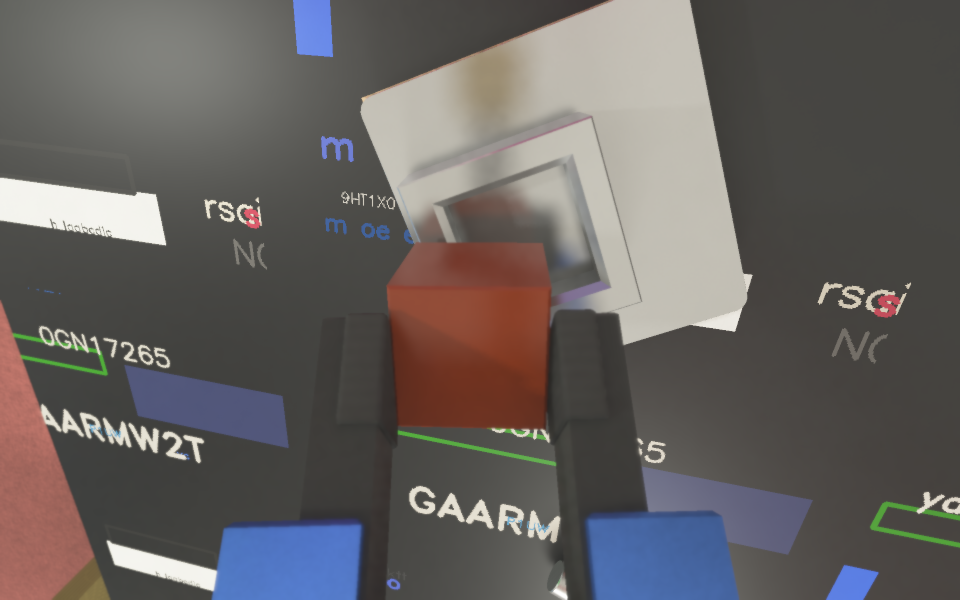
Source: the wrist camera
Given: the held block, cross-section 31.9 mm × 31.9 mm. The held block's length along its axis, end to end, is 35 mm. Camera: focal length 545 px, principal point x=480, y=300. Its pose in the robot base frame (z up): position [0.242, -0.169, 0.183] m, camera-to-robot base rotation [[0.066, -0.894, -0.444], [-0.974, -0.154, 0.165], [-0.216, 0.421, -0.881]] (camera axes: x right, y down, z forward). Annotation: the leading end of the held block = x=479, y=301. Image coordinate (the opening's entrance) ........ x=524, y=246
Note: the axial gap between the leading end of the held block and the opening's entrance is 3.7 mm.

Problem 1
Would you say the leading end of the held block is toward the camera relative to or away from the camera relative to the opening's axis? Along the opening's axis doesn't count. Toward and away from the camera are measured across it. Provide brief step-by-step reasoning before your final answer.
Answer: Leading end at x=479, y=301, opening at x=524, y=246
Gap along the axis ≈ 3.7 mm
Pushed straight in, it lands at x=479, y=296
Its miss has a component of 46.1 px away from the camera
Scale that way ≈ 3.6 px/mm
Offset = 46.1 / 3.6 = 12.8 mm
=> Away
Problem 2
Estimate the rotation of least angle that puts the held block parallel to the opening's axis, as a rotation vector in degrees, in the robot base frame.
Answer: [2, -1, 0]
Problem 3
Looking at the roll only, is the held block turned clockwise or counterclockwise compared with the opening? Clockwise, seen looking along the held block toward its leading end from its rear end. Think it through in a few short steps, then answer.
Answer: Across its leading end, its midline runs from x=421, y=300 to x=538, y=301
Matched to the opening, that would run from x=425, y=318 to x=535, y=283
So it's rolled about 19° clockwise
=> Clockwise
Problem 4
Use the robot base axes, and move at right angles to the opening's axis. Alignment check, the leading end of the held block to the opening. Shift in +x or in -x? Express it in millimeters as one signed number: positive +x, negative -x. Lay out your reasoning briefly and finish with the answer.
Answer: Move right ≈ 12.4 mm, along [0.14, -0.97, -0.21]
Move away from the camera ≈ -12.8 mm, along [-0.99, -0.16, 0.06]
x: 12.4 × 0.14 + -12.8 × -0.99 = 14.4 mm
=> +14.4
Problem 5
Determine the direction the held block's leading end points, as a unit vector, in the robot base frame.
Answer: [-0.10, 0.15, -0.98]
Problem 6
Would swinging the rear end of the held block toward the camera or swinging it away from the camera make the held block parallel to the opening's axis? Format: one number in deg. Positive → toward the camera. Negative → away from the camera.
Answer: -1
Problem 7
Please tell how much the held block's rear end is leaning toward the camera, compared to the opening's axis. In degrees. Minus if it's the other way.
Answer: +1
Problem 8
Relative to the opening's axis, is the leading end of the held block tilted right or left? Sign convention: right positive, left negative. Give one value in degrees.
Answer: +2
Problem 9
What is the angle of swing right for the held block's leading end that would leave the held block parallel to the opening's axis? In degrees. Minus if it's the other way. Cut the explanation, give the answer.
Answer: -2
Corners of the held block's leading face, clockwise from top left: x=418, y=243, x=540, y=244, x=536, y=355, x=424, y=353
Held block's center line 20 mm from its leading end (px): x=474, y=331
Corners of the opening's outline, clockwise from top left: x=442, y=208, x=567, y=164, x=602, y=283, x=485, y=321
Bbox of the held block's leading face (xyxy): [418, 243, 540, 355]
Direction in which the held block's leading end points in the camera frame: [0.06, -0.35, 0.94]
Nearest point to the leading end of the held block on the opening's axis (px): x=524, y=250
